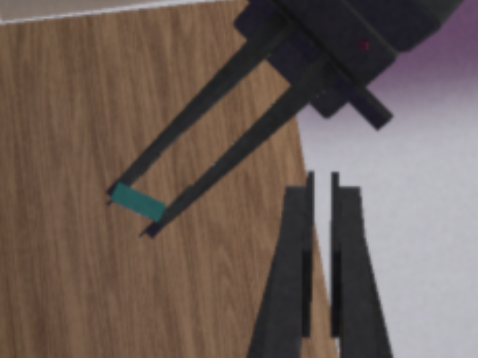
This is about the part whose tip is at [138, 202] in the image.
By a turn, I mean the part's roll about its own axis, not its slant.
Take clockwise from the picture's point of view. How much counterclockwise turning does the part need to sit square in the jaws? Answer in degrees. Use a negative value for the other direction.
-20

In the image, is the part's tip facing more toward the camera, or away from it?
Toward

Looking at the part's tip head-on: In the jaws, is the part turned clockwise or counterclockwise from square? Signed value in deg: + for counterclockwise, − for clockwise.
20
